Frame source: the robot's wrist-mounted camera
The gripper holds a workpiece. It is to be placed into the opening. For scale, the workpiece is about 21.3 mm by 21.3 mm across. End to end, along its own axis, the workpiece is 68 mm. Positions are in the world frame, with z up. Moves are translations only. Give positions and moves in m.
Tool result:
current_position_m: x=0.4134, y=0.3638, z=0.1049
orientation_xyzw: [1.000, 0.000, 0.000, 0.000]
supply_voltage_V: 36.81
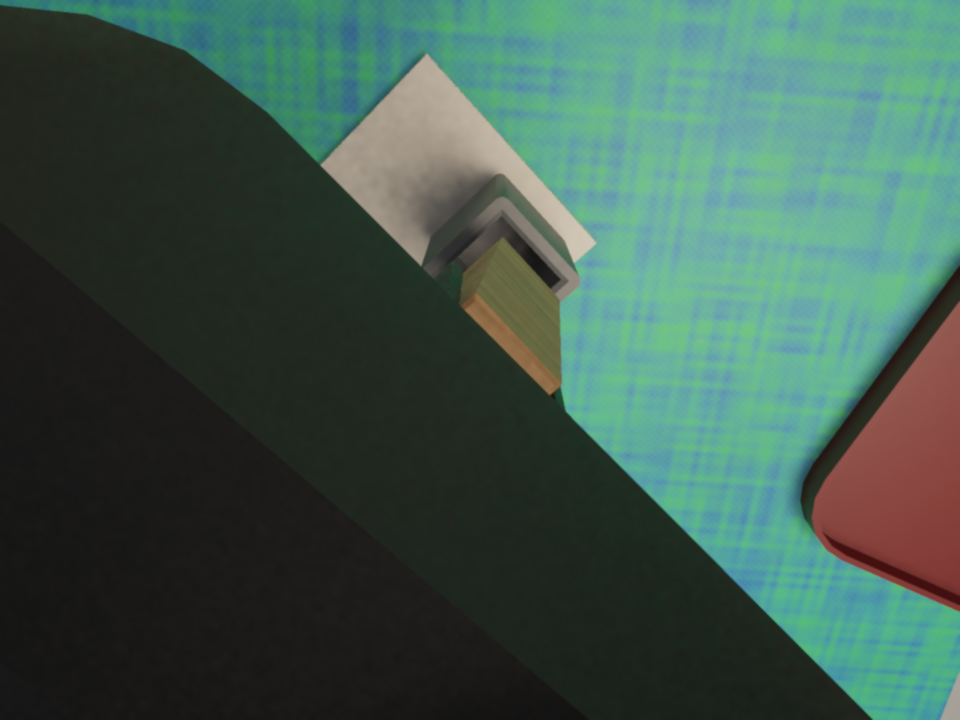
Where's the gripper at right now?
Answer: x=0.4134, y=0.3638, z=0.1049
